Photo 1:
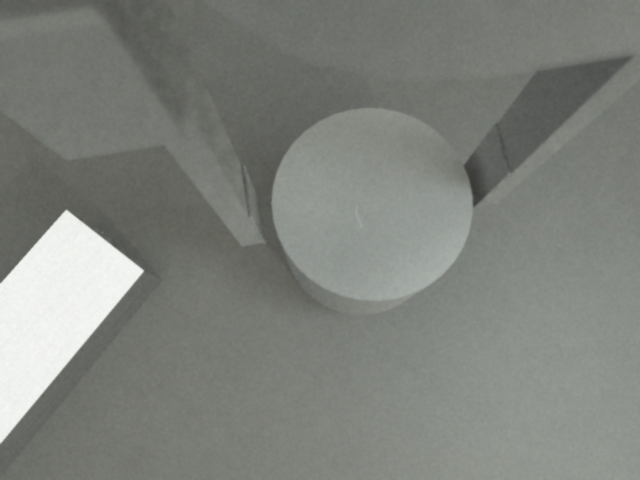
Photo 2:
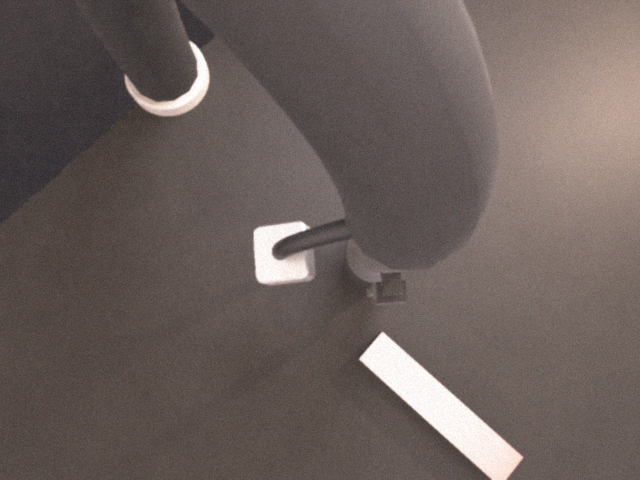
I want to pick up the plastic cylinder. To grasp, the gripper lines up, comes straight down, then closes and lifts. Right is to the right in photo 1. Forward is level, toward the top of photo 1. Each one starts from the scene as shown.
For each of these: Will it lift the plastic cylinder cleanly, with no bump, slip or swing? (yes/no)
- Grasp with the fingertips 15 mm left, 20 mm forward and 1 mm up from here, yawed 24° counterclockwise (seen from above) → no
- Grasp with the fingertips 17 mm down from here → yes
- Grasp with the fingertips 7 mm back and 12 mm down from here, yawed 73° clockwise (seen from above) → yes
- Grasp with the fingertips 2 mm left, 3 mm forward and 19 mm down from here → yes
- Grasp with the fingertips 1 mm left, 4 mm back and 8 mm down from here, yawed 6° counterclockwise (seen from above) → yes
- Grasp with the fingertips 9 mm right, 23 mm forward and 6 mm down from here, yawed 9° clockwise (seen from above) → no
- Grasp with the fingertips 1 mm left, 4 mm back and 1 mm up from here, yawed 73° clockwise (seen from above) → yes
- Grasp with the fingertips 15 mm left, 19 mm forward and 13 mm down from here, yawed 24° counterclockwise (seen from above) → no
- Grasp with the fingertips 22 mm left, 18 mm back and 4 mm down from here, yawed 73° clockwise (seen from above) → no
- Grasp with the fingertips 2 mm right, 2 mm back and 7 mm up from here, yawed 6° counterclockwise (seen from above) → yes
